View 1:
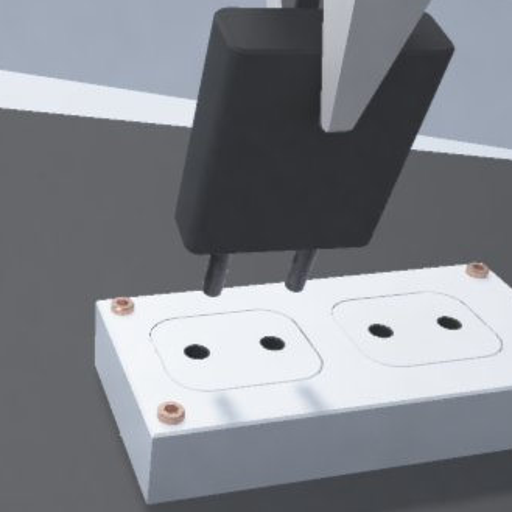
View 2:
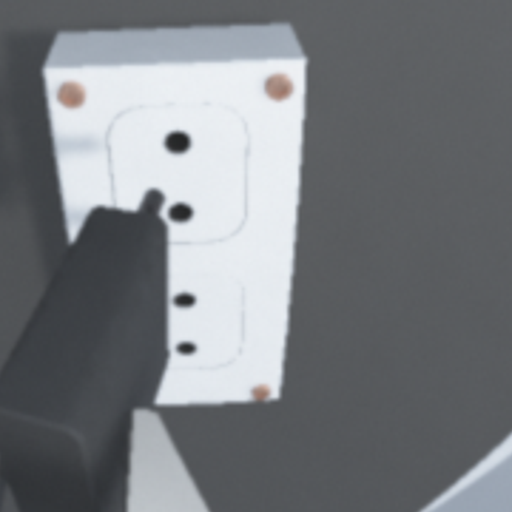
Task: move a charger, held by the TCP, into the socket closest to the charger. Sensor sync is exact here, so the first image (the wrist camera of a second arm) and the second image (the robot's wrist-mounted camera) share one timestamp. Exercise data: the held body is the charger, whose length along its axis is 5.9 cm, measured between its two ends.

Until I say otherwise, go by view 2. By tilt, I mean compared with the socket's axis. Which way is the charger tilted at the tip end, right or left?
Right
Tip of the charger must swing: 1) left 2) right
1
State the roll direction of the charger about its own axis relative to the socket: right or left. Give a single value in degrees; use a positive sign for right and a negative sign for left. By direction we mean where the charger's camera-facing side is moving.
2
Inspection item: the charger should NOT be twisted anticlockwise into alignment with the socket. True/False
False
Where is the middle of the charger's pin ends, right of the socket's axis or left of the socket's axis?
left
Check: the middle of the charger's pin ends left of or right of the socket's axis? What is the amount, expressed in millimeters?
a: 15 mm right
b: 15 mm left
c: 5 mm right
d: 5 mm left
d
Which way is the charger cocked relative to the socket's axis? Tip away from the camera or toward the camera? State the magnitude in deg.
toward, 1°
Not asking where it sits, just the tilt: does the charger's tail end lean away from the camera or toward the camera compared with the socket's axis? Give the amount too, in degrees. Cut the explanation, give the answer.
away, 1°
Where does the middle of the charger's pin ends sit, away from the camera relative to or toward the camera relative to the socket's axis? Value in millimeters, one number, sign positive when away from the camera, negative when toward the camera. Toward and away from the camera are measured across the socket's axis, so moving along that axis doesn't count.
0
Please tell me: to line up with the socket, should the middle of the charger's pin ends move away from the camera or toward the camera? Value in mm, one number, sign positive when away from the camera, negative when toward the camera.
0
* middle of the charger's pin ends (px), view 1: (252, 289)
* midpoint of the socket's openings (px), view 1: (235, 347)
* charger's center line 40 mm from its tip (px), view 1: (303, 129)
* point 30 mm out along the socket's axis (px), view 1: (252, 232)
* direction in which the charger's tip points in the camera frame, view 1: [-0.11, 0.61, 0.79]
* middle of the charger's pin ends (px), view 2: (156, 233)
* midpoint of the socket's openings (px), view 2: (179, 179)
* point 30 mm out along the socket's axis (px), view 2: (180, 271)
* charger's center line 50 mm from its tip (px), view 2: (69, 443)
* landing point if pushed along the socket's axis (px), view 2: (157, 179)
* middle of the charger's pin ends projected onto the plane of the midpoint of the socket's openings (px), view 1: (241, 359)
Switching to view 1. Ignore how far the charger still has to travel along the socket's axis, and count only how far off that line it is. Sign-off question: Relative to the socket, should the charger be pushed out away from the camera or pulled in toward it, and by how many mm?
Out away from the camera, 4 mm
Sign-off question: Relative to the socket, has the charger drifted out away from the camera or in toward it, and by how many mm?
In toward the camera, 4 mm
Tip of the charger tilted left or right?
Left
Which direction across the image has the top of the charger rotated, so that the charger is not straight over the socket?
Right
